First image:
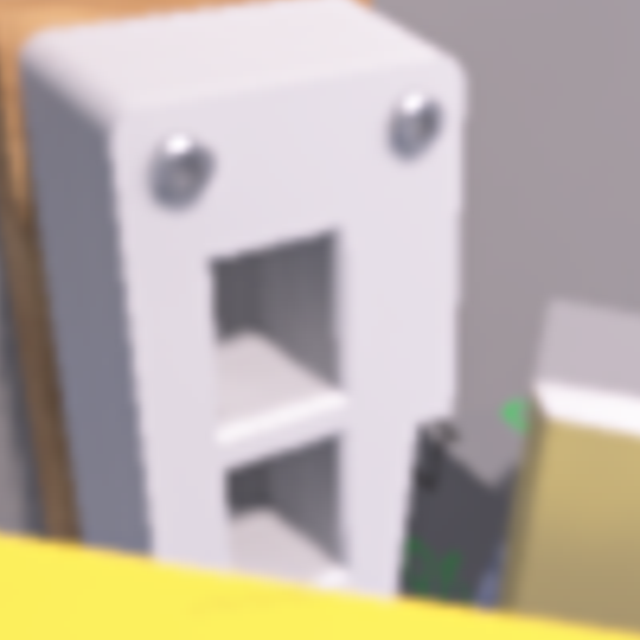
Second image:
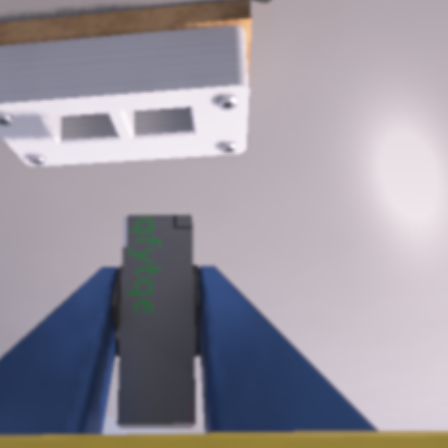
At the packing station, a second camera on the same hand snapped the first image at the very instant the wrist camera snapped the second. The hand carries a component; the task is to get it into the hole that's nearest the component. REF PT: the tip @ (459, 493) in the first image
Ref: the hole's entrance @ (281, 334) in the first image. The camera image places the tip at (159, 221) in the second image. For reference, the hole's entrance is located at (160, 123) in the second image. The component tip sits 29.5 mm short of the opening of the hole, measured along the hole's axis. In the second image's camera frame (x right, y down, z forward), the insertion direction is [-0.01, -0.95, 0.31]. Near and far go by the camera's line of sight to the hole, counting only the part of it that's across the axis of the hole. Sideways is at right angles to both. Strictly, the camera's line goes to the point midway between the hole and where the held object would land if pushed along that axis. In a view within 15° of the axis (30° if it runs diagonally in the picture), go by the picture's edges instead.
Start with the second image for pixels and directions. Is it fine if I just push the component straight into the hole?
Not yet. Turn the component 6.3 degrees counterclockwise, as seen from its tail end. Then push it straight in.
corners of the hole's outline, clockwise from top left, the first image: (212, 264), (339, 233), (342, 397), (224, 434)
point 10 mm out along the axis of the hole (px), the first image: (337, 383)
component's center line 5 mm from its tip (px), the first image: (495, 524)
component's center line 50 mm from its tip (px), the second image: (157, 426)
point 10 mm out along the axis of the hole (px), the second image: (160, 155)
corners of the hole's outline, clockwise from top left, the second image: (123, 112), (189, 108), (193, 133), (133, 137)
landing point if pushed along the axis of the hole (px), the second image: (159, 123)
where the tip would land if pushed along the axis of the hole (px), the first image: (280, 336)
